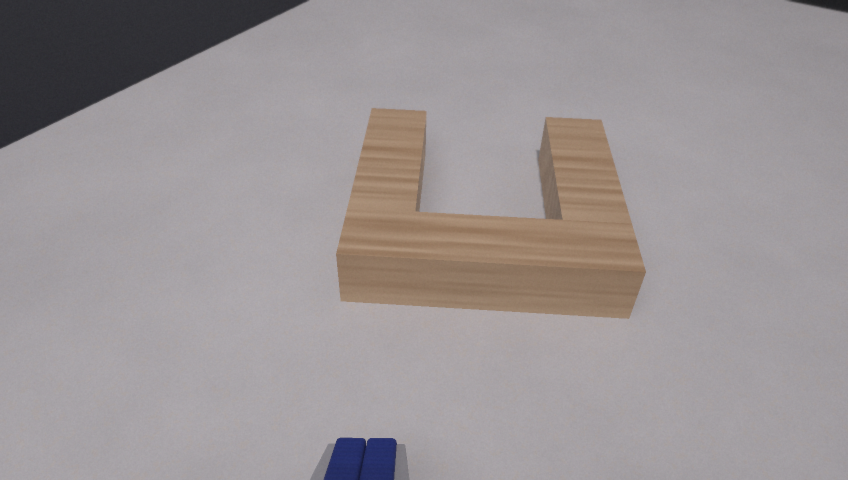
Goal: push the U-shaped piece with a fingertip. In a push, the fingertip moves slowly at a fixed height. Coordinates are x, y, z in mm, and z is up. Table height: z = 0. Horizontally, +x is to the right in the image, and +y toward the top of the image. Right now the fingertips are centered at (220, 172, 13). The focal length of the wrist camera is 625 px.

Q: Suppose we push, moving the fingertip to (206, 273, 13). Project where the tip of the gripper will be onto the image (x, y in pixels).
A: (344, 196)

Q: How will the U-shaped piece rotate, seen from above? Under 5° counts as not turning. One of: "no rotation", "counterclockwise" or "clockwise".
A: clockwise

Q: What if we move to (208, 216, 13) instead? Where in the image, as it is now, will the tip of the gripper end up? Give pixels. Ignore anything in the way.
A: (331, 322)

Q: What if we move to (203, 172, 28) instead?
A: (281, 434)
